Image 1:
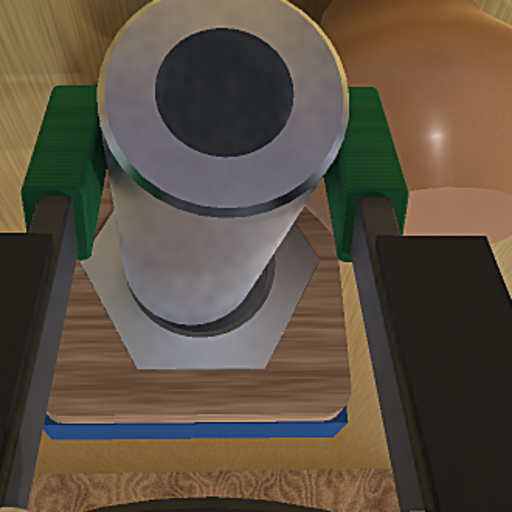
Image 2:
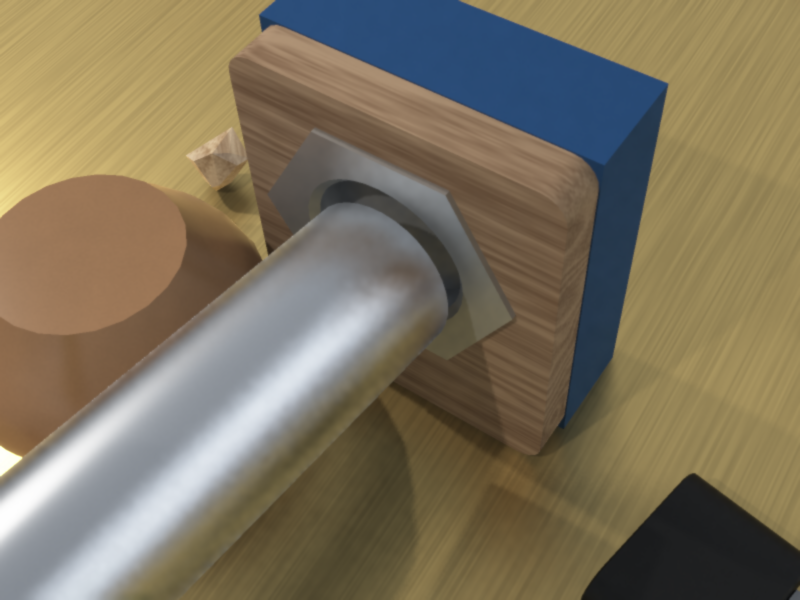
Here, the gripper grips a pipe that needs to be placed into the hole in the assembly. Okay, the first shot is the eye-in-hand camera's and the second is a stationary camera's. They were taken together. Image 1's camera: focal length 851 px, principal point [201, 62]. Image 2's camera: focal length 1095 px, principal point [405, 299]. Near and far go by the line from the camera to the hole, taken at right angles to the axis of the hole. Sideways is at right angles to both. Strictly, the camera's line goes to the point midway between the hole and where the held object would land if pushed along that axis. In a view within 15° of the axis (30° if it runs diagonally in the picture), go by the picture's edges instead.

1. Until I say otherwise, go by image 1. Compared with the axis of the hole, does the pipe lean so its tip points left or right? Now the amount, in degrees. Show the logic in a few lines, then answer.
Tip at [191, 254]
50 mm back along its center line: [199, 212]
If it were straight, that would be at [192, 185]
The difference has a component of 8.2 px right
At about 4.2 px/mm, that's 8.2 / 4.2 = 2.0 mm
Its rear end leans asin(2.0 / 50) = 2° that way, so its tip points left
Final answer: Left, 2°

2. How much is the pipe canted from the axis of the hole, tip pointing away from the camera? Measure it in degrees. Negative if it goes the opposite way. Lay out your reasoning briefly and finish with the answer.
If it were straight, the pipe would be seen about 19° from end-on
It's seen about 12° from end-on
Its rear end leans 19 - 12 = 7° closer to the camera, so its tip points farther from the camera
Final answer: 7

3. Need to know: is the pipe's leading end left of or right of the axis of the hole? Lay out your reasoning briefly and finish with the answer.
Tip at [191, 254], hole at [200, 260]
Gap along the axis ≈ 5.9 mm
Pushed straight in, it lands at [190, 261]
Its miss has a component of 9.3 px left
Scale that way ≈ 3.38 px/mm
Offset = 9.3 / 3.38 = 2.8 mm
Final answer: Left
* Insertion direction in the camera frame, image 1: [-0.02, 0.53, 0.85]
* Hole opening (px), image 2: [383, 253]
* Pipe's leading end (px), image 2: [378, 275]
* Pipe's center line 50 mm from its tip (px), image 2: [232, 409]
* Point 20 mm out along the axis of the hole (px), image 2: [333, 310]
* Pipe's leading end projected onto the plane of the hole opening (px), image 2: [393, 258]

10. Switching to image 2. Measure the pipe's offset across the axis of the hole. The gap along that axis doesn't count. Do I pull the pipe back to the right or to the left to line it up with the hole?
left
